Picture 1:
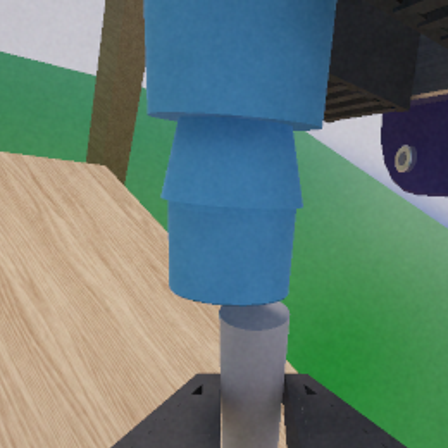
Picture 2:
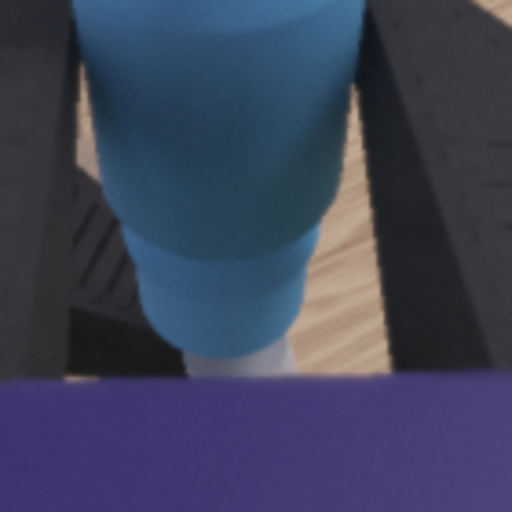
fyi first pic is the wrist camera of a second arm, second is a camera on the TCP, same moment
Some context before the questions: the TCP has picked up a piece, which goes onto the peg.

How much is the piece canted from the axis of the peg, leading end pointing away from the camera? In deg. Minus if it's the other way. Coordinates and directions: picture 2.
9

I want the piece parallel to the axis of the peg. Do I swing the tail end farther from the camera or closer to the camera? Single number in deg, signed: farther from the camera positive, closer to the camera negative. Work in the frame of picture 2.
9

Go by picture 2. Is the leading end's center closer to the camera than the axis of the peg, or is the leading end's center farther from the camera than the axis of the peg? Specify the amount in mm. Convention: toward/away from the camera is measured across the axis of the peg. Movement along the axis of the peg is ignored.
4.6 mm farther

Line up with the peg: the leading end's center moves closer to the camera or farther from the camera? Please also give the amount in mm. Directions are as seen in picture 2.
4.6 mm closer

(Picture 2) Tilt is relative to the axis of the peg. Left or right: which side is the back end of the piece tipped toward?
Right

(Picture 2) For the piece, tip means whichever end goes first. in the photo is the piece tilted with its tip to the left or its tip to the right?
left
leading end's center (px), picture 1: (229, 290)
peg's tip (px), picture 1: (254, 312)
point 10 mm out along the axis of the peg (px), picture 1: (256, 254)
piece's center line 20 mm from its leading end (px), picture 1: (235, 146)
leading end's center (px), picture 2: (222, 283)
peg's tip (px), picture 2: (234, 344)
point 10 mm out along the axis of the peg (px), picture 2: (216, 288)
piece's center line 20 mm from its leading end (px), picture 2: (221, 174)
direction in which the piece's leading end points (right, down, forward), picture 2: [0.01, 0.71, 0.70]
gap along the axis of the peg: 4.9 mm
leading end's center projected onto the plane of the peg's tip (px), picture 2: (230, 309)
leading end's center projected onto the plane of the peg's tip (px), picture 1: (229, 318)

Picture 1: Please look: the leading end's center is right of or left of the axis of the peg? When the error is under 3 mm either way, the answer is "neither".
left

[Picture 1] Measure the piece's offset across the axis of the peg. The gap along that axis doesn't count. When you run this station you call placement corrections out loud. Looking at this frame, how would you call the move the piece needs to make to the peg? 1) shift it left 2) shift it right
2
